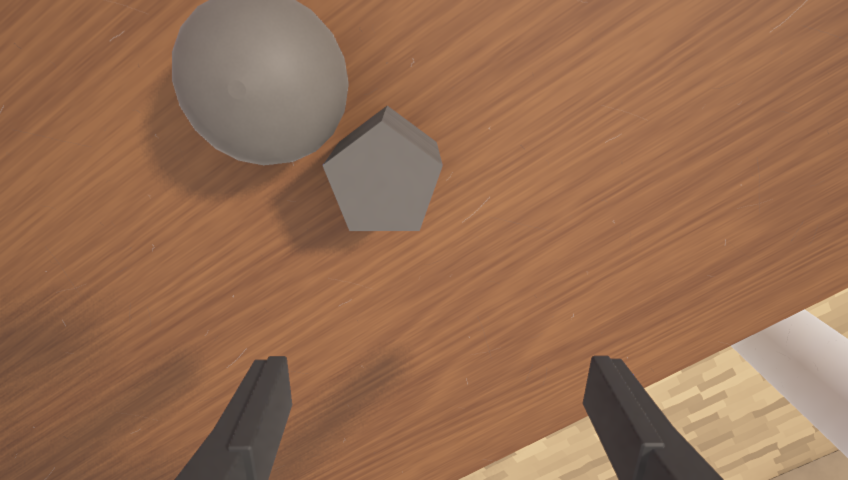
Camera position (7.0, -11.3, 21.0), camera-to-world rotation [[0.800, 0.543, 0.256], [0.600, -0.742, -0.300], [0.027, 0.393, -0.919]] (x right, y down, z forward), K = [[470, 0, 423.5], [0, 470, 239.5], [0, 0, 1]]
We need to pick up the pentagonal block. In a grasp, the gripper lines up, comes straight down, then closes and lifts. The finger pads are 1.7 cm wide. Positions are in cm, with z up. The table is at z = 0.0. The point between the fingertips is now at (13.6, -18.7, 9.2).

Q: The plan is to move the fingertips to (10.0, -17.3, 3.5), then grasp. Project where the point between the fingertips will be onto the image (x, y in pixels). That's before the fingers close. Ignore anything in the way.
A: (381, 220)

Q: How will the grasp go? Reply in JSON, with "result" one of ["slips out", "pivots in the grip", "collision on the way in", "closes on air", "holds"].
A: {"result": "holds"}

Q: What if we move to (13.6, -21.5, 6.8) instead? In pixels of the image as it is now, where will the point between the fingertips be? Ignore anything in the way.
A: (389, 387)

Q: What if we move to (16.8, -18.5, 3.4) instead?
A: (492, 324)

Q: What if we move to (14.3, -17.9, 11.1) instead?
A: (480, 420)
